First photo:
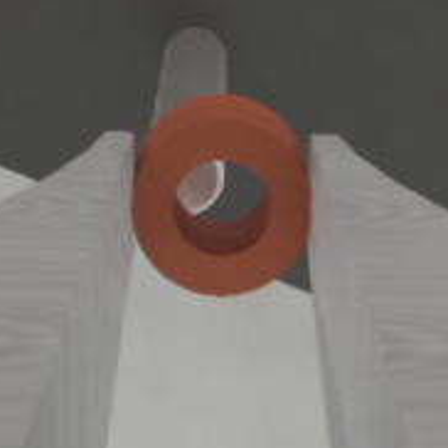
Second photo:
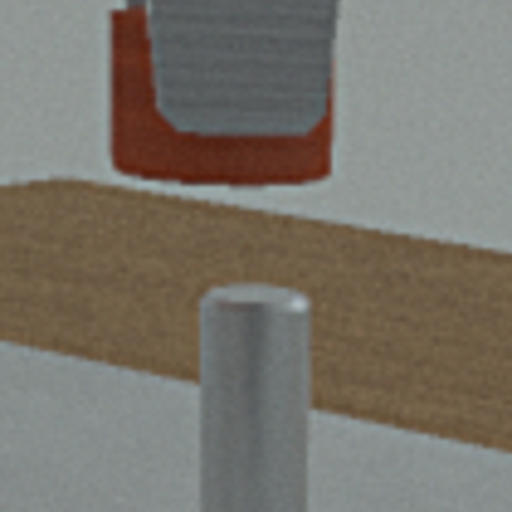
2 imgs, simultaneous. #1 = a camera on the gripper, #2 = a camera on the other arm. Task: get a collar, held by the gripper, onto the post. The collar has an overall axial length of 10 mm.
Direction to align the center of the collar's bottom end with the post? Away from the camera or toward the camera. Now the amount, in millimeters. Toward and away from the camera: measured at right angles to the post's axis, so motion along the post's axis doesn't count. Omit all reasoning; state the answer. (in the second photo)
3.2 mm toward

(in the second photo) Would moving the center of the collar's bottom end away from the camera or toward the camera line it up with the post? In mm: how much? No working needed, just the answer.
3.2 mm toward
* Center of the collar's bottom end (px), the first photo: [219, 177]
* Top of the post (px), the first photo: [183, 176]
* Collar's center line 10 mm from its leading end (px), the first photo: [221, 207]
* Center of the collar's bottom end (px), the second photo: [222, 172]
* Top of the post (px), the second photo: [255, 294]
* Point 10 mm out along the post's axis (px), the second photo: [256, 147]
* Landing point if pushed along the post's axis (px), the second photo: [221, 284]
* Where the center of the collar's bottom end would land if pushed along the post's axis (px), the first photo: [219, 157]

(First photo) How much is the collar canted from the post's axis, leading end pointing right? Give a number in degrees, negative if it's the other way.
-1

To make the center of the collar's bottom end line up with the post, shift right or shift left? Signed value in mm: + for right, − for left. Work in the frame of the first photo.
-3.5

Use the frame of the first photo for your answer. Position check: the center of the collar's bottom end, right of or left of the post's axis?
Right
